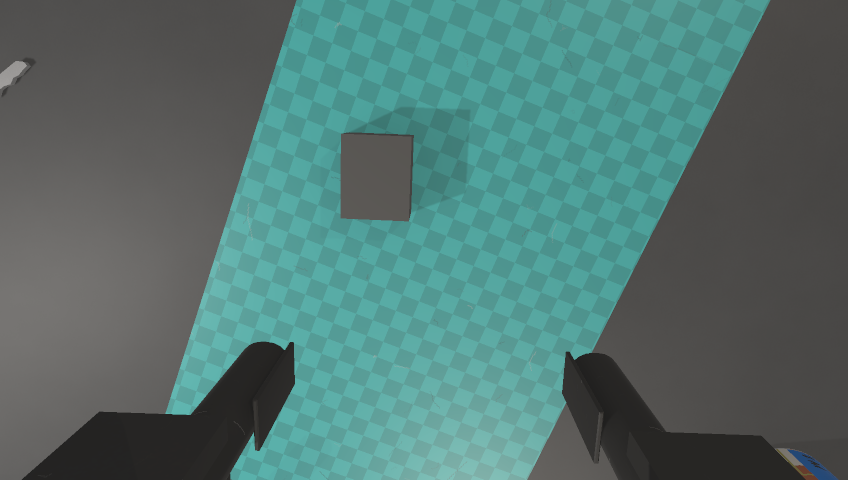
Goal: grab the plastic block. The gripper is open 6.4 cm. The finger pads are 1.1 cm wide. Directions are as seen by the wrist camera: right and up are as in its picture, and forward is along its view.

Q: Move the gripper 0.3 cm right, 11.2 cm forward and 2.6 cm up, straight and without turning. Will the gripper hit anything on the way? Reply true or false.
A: false
